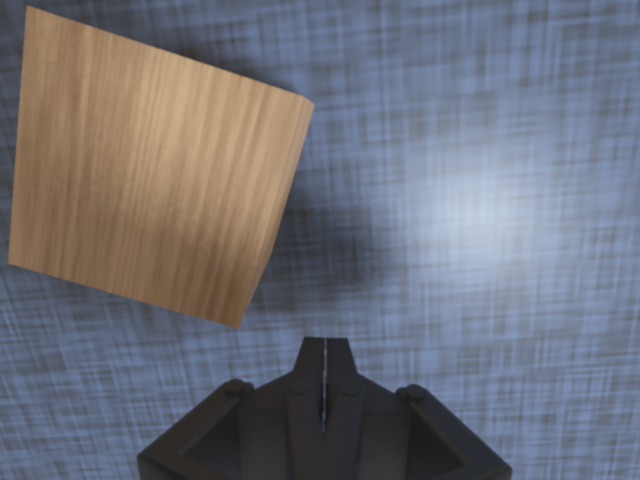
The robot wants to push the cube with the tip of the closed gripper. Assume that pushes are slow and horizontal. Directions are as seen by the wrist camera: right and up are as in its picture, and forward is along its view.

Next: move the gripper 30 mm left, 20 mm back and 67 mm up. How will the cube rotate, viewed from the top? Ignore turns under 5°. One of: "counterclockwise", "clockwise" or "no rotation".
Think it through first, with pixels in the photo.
The push goes from (325, 368) to (209, 135).
In the photo, it goes mostly up.
The center of mass is at (188, 169). Projected to the push's height, it's at (175, 174).
The push's line passes right of the center of mass.
Pushing up, right of the center of mass, turns it counterclockwise.
Answer: counterclockwise

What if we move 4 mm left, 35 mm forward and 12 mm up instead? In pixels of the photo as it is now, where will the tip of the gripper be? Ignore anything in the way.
(314, 309)

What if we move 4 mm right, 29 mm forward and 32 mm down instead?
(335, 427)
